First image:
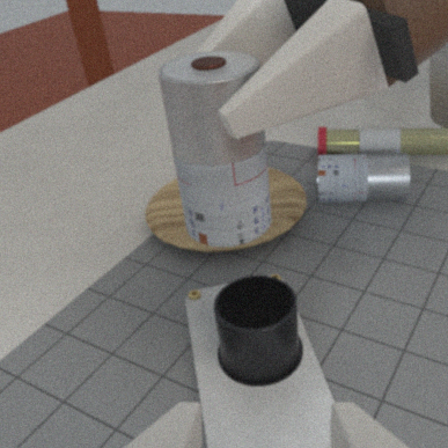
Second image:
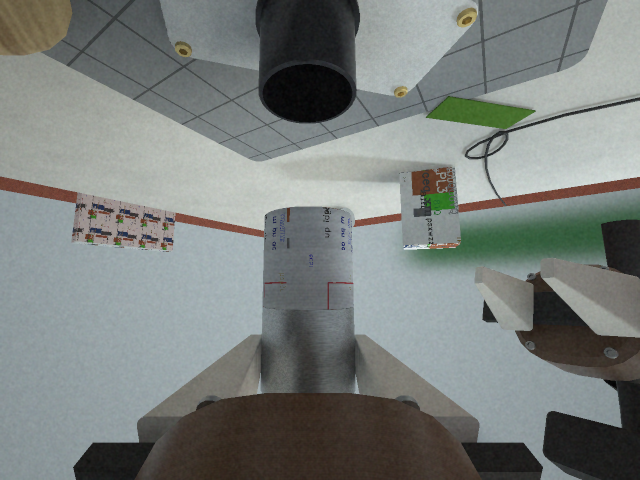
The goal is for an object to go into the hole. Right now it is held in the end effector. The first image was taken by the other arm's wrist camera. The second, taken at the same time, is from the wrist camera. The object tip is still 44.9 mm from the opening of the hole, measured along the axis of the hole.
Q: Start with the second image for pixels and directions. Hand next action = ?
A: Shift the object 0.75 cm to the near side. Then guide it straight in.
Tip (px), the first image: (229, 222)
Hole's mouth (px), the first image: (255, 301)
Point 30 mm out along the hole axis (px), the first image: (249, 246)
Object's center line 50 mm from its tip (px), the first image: (213, 98)
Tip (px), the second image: (308, 217)
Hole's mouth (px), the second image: (307, 97)
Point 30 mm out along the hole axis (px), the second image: (307, 172)
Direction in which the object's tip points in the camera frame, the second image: [0.00, -0.99, 0.16]
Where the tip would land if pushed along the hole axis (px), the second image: (308, 109)
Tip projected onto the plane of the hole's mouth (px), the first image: (240, 307)
